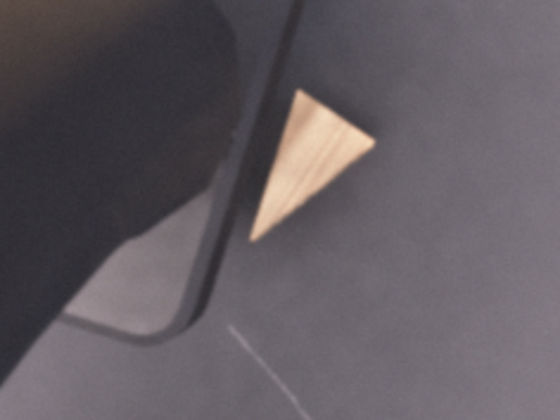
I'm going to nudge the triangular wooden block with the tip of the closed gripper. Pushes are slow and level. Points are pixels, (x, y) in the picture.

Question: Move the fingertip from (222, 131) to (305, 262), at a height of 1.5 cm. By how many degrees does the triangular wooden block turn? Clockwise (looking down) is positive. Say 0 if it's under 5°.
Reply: -39
